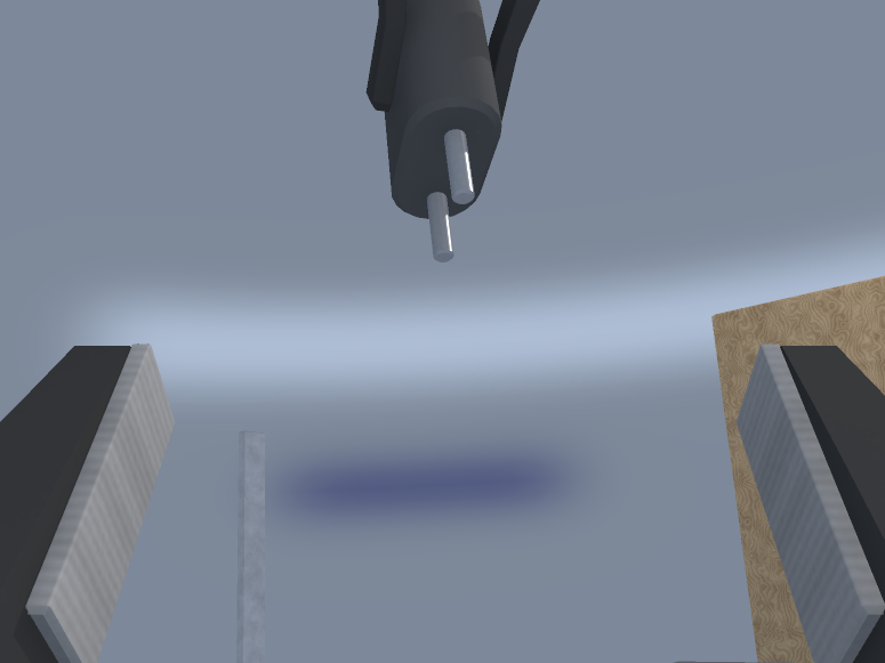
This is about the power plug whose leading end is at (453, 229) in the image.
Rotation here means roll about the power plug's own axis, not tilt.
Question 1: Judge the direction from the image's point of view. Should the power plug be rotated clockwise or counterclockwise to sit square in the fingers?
Clockwise

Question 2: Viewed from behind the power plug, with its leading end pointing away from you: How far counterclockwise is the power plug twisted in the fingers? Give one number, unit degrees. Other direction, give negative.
-5.7
